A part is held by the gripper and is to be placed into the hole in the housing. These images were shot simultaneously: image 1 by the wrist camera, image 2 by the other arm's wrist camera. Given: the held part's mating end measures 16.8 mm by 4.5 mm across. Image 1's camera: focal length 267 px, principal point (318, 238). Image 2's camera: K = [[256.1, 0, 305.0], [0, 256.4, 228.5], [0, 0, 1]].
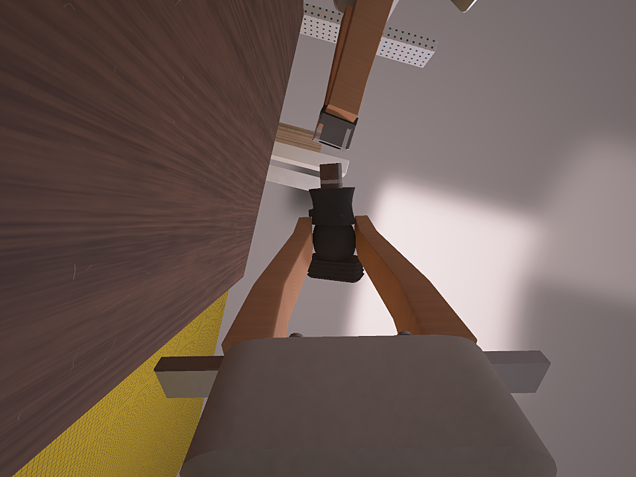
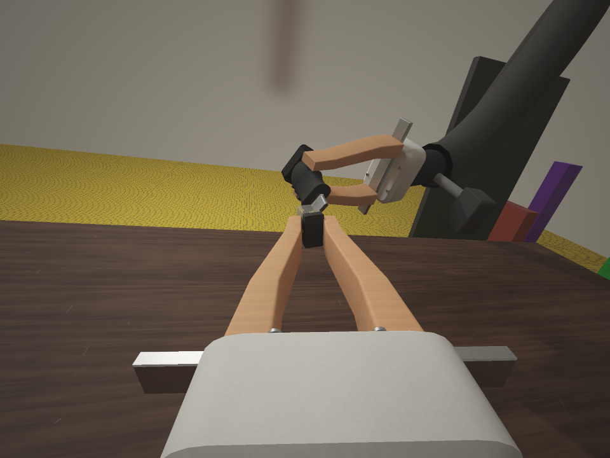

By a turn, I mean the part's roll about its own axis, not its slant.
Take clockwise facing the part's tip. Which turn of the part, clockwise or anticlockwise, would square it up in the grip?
Anticlockwise
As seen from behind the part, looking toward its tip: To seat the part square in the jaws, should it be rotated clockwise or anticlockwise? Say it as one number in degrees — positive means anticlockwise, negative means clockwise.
-24
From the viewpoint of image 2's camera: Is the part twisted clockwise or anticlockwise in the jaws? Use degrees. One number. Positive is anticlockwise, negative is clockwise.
-24
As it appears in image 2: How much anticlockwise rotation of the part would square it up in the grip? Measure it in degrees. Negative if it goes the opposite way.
+24
